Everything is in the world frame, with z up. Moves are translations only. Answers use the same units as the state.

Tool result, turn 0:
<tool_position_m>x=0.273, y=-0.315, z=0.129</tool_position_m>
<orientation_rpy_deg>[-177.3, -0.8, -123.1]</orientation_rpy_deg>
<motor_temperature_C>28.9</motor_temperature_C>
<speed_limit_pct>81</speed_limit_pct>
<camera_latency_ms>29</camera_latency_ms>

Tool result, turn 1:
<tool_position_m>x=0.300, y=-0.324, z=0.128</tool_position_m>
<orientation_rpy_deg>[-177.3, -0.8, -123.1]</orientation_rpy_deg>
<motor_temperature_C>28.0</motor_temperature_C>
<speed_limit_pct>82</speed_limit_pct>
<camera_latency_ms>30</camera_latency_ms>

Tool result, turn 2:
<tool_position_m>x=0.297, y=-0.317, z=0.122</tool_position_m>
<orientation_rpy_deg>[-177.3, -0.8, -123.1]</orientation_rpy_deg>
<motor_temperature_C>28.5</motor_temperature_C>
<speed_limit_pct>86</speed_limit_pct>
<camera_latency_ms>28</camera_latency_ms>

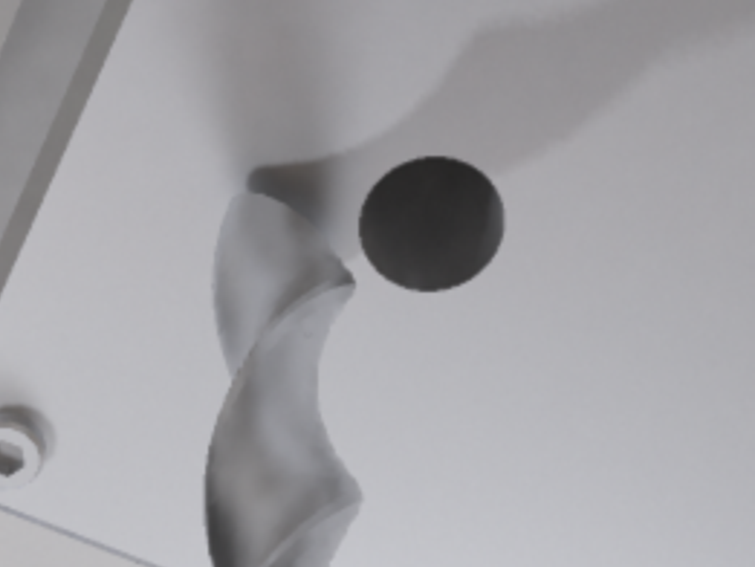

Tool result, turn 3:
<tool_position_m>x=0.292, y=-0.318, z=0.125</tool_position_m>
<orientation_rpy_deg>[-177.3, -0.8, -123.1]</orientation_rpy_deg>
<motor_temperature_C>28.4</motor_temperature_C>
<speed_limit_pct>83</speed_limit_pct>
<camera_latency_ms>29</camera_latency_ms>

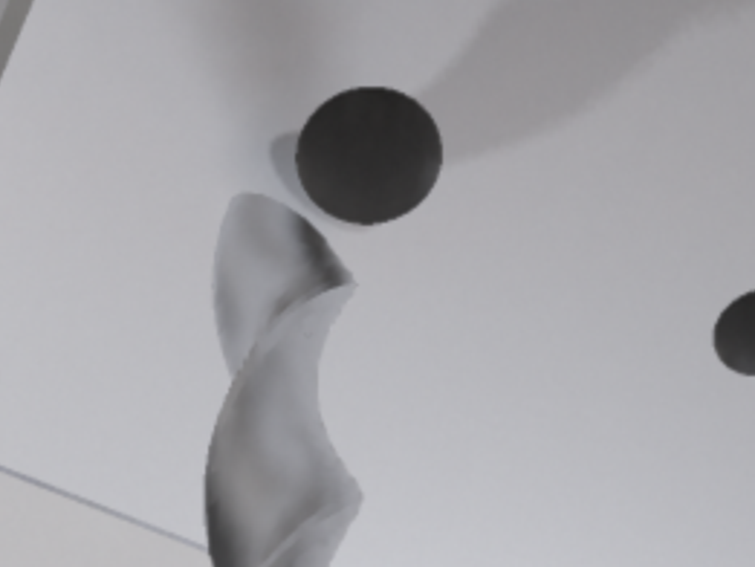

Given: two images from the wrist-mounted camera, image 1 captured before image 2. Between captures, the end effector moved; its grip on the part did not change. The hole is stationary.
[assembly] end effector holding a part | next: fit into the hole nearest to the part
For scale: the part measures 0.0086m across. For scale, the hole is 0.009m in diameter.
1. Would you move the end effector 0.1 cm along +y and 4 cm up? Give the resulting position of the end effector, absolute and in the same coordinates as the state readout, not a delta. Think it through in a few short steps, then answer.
Now at x=0.292, y=-0.318, z=0.125
Move by x=0.000, y=0.001, z=0.040
x: 0.292 + 0.000 = 0.292
y: -0.318 + 0.001 = -0.317
z: 0.125 + 0.040 = 0.165
=> x=0.292, y=-0.317, z=0.165
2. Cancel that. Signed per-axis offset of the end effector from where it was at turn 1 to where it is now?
x=-0.008, y=0.006, z=-0.003
